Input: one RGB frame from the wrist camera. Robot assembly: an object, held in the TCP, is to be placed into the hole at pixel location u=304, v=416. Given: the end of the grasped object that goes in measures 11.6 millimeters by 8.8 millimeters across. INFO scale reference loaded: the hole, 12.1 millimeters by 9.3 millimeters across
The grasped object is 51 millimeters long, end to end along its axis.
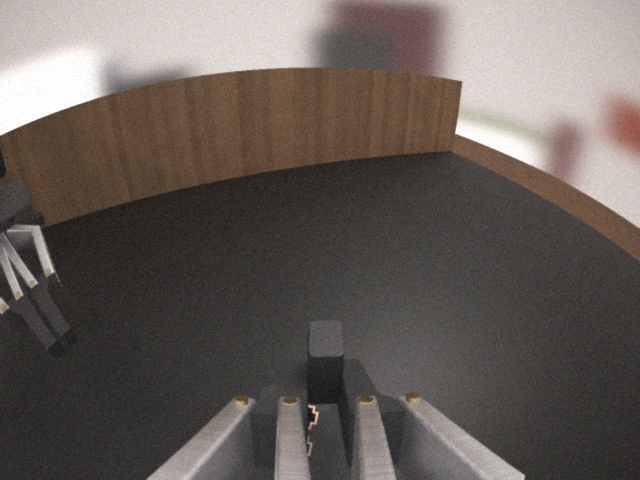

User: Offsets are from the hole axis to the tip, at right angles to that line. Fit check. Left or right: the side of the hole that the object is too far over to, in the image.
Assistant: Right
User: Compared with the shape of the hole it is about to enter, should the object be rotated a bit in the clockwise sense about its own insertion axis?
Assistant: Yes
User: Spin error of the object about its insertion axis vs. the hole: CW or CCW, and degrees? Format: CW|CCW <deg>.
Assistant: CCW 10
